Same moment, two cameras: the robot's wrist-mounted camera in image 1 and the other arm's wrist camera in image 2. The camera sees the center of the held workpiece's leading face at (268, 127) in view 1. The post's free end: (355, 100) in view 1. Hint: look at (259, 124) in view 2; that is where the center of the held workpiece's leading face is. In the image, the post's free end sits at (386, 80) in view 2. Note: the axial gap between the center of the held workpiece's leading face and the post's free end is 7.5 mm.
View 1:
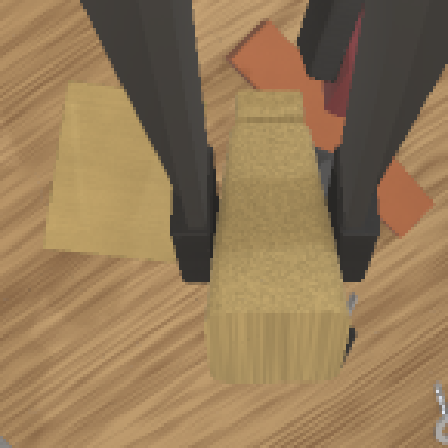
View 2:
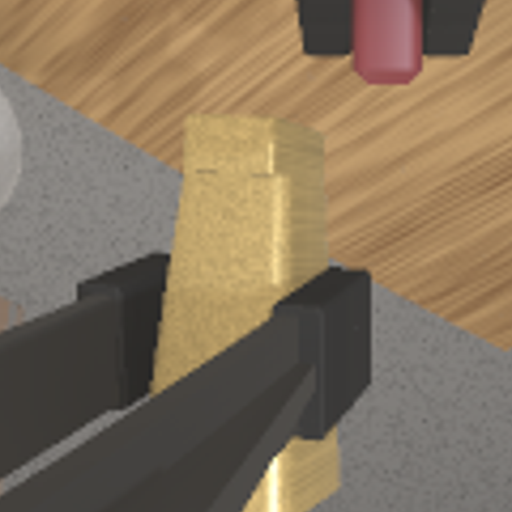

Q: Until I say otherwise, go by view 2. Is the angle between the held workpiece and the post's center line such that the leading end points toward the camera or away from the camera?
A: away
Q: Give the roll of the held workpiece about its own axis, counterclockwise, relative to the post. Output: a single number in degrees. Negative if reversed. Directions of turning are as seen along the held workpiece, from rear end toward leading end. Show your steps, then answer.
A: Across its leading end, its midline runs from (216, 123) to (303, 125)
Matched to the post, that would run from (212, 122) to (306, 127)
So it's rolled about 16° counterclockwise
Final answer: 16
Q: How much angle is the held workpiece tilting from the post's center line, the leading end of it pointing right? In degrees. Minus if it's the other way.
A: 3
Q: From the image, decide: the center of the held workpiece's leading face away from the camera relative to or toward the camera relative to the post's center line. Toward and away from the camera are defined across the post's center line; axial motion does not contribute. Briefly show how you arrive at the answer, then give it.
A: View 2: leading end at (259, 124), post at (386, 80)
View 1: leading end at (268, 127), post at (355, 100)
Let g be the gap along the axis, d the offset away from view 2's camera, and s the offset to the right in view 2
s ≈ -20.0 mm
In view 2 it looks 7.2 mm out along the axis: 1.0 g - 0.06 d = 7.2
In view 1 it looks 4.7 mm out along the axis: 0.82 g + 0.51 d + 0.27 s = 4.7
Solving: g = 7.7 mm, d = 7.5 mm
Final answer: away
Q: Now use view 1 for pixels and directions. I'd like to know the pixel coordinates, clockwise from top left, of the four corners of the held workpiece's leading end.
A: (235, 90), (302, 89), (298, 161), (238, 161)
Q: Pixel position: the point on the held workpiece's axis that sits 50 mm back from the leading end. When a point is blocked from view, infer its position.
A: (274, 304)
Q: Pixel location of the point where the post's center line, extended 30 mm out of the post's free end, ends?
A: (364, 208)
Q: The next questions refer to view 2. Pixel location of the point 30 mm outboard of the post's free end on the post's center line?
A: (386, 270)
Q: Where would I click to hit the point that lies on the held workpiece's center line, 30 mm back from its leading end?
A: (249, 309)
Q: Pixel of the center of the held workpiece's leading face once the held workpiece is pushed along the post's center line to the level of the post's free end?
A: (258, 78)
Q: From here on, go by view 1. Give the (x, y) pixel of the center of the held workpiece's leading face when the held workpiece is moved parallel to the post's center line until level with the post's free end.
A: (268, 102)
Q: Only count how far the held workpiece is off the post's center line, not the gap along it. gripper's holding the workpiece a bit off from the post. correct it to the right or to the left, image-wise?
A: to the right
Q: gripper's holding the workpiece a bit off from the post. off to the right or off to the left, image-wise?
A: to the left
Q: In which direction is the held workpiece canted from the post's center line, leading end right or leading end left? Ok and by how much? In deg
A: left, 2 degrees
